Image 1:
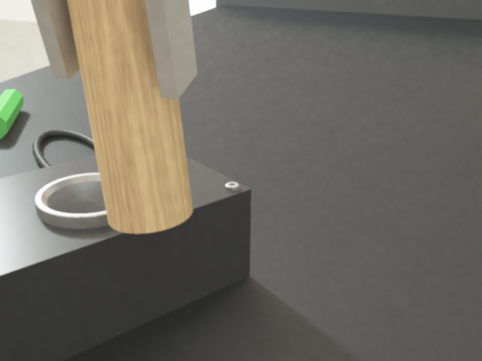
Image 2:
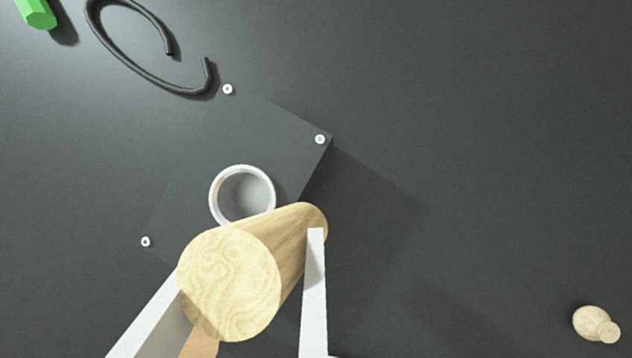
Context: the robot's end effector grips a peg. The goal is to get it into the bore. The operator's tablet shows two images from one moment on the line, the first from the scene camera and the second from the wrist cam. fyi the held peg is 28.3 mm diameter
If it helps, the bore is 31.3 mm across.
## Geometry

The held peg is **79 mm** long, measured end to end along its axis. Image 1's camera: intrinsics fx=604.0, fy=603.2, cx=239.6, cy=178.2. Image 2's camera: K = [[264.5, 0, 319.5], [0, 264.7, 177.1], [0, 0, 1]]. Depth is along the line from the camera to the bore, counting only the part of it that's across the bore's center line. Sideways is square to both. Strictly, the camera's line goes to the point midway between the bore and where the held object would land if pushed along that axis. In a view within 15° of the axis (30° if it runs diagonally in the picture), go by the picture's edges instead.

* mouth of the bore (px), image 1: [88, 192]
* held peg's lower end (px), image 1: [150, 214]
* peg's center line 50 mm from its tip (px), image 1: [127, 66]
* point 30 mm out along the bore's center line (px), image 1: [81, 117]
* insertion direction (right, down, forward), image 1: [-0.01, 0.92, 0.40]
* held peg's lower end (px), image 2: [301, 228]
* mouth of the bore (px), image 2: [241, 198]
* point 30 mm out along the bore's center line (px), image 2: [218, 203]
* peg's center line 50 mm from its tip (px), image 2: [268, 252]
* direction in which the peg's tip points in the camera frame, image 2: [0.17, 0.01, 0.99]
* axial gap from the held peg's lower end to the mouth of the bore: 5 mm
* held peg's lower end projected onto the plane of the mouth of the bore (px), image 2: [303, 226]
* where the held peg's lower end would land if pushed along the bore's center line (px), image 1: [151, 227]

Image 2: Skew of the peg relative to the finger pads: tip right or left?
right

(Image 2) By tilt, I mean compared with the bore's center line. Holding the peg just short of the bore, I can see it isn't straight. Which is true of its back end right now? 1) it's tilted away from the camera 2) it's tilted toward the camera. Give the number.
1

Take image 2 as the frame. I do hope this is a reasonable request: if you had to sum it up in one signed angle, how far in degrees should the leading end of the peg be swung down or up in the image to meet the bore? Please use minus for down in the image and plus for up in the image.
+3°

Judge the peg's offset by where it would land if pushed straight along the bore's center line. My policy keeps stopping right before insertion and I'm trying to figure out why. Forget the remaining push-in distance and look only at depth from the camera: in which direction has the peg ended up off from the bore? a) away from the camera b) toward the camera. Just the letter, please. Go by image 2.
b

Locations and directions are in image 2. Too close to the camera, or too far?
Too close.
